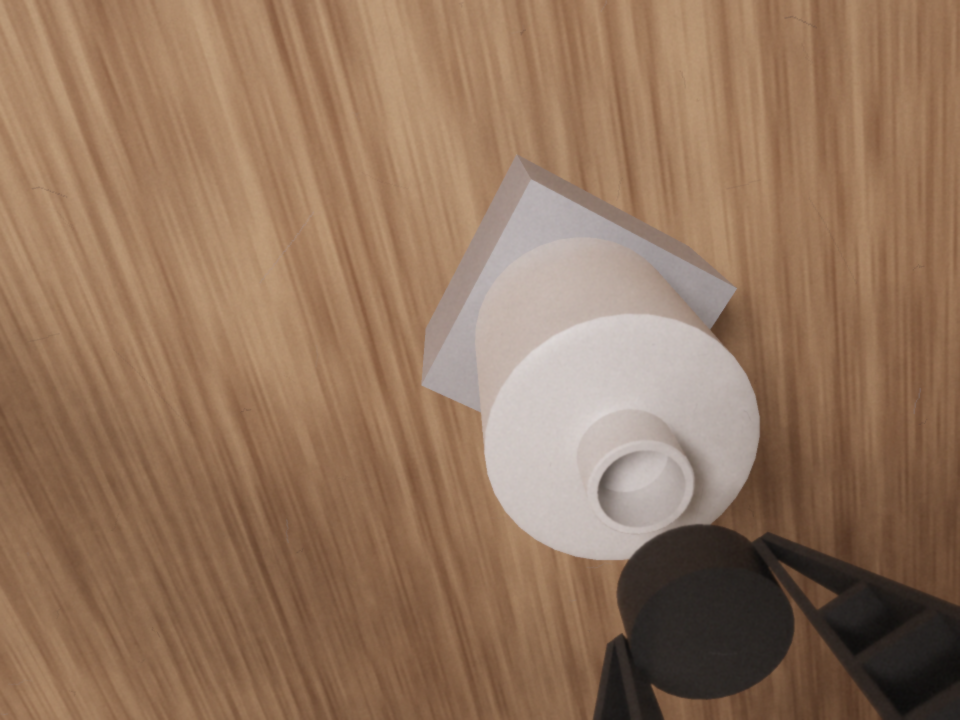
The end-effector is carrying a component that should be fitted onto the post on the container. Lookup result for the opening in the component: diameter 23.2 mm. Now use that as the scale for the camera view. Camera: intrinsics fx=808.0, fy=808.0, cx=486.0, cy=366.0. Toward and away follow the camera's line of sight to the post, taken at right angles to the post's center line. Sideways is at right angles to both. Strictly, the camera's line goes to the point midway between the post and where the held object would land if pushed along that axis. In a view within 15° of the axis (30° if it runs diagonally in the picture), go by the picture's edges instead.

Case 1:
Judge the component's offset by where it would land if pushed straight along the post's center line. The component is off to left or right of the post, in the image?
Right
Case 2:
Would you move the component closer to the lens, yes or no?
Yes
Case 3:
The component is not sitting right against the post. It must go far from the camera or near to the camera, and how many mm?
Near to the camera, by 5 mm.
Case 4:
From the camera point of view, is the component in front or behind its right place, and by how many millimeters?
Behind, 5 mm
